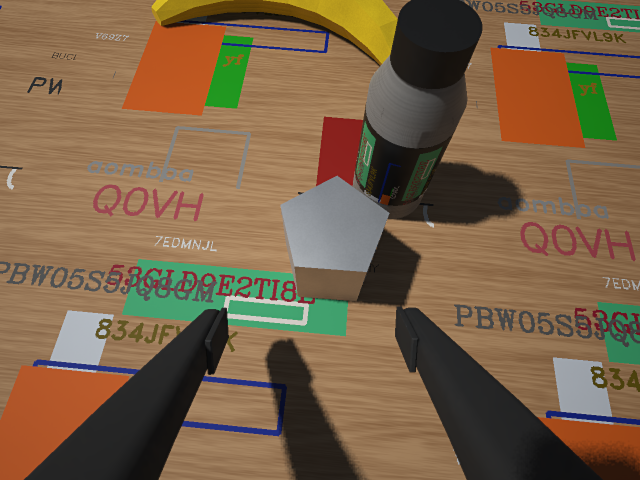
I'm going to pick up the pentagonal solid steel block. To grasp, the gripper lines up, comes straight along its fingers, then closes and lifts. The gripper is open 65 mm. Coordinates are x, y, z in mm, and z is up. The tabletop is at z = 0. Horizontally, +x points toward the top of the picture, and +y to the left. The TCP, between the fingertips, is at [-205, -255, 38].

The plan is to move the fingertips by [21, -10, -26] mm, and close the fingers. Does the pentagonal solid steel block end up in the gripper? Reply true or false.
true

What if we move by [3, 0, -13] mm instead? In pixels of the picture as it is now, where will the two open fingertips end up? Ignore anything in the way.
[234, 321] and [389, 320]

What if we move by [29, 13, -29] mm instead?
[218, 276] and [352, 275]

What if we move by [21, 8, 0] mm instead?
[214, 270] and [372, 269]

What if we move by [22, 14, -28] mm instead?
[214, 289] and [351, 288]

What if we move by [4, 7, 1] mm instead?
[210, 312] and [377, 310]

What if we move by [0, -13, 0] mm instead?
[261, 322] and [427, 321]
